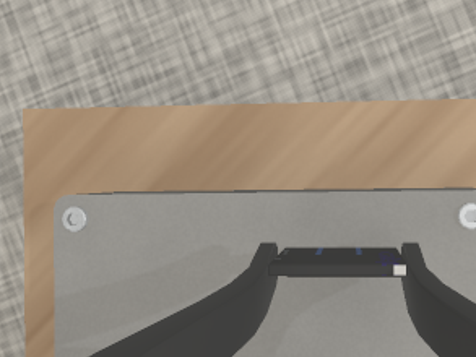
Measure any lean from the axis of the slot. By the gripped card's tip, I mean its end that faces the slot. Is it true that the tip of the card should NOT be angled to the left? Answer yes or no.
yes
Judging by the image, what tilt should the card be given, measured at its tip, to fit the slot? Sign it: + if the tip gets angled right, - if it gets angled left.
6°
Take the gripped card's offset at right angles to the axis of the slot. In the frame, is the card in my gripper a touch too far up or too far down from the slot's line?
up
